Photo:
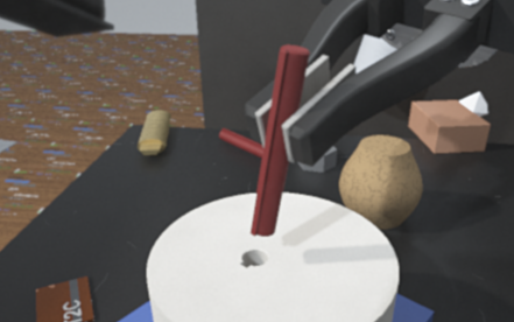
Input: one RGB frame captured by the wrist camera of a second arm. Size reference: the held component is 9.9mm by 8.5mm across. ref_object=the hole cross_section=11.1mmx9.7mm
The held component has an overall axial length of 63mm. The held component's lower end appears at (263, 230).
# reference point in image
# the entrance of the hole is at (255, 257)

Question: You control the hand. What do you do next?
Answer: Swing the held component's rear end 9° to the left, pivoting on its leading end. Shift the held component 3.0 mm to the left and 1.3 mm away from the viewer. Then push it straight in.
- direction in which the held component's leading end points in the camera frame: [-0.15, 0.88, 0.46]
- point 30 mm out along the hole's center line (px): (253, 185)
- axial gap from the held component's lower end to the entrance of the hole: 12.4 mm
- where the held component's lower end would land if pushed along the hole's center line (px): (263, 259)
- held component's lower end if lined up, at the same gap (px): (254, 228)
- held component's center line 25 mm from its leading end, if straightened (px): (262, 166)
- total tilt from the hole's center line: 9°
